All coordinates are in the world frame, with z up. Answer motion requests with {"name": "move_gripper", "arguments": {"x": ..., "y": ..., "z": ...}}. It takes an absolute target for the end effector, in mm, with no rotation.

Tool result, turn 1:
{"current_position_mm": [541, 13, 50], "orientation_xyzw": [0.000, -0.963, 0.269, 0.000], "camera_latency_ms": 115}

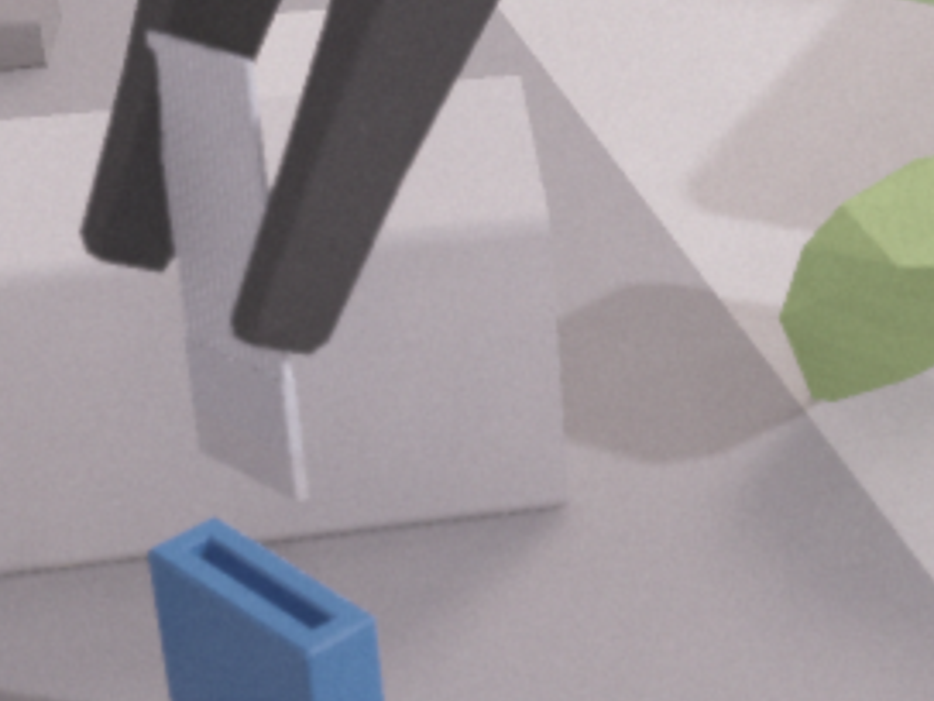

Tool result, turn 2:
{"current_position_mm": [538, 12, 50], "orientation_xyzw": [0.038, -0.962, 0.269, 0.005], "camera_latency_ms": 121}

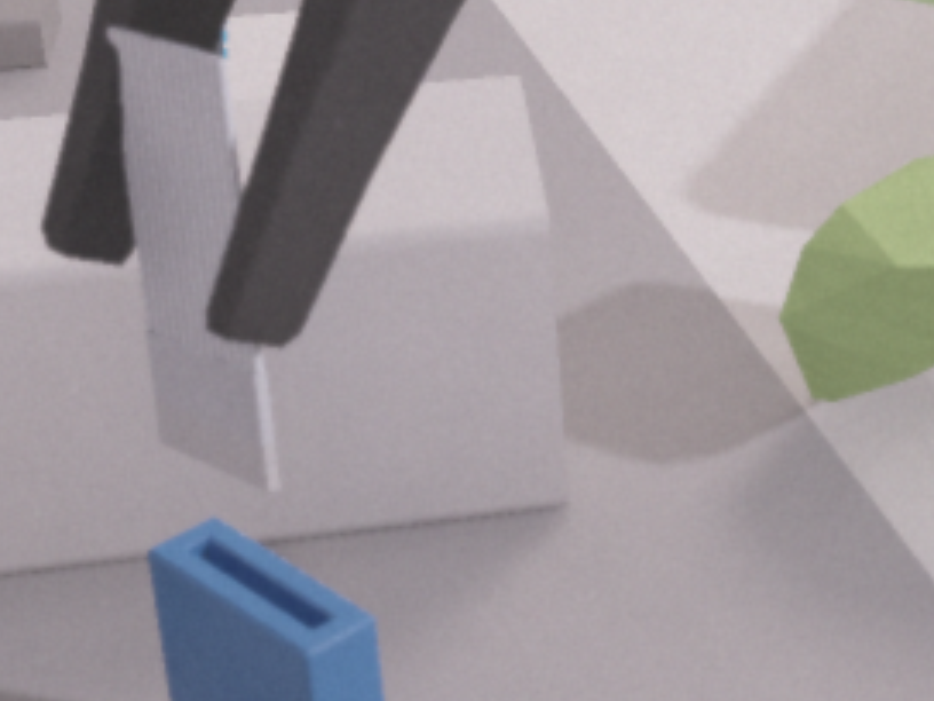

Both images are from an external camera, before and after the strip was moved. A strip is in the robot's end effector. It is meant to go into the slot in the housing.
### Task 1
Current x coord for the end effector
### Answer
538
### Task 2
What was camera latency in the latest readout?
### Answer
121 ms
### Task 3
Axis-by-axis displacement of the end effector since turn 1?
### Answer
[-3, -1, 0]
